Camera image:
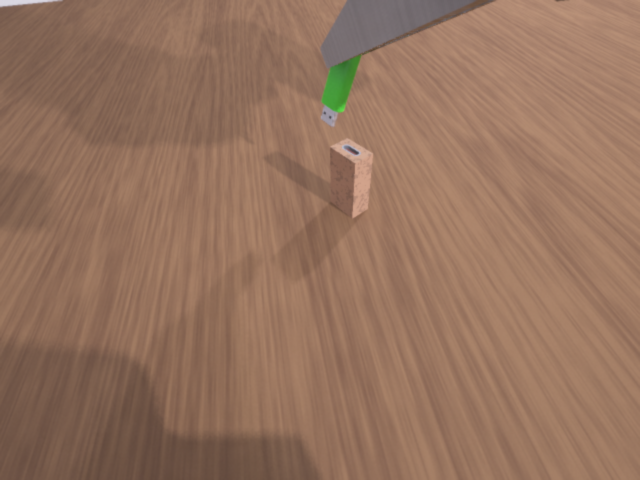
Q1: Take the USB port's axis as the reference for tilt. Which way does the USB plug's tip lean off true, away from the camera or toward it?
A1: Toward
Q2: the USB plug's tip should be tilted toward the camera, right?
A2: no
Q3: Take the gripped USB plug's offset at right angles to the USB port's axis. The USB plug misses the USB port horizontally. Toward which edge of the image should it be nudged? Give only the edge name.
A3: right
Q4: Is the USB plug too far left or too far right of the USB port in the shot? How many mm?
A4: Left, 10.1 mm
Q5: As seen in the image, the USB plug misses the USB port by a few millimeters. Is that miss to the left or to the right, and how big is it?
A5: To the left, 10.1 mm
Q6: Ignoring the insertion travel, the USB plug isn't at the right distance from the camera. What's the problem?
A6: It's too far from the camera.
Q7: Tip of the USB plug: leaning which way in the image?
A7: Left
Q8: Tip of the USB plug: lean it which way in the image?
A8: Right
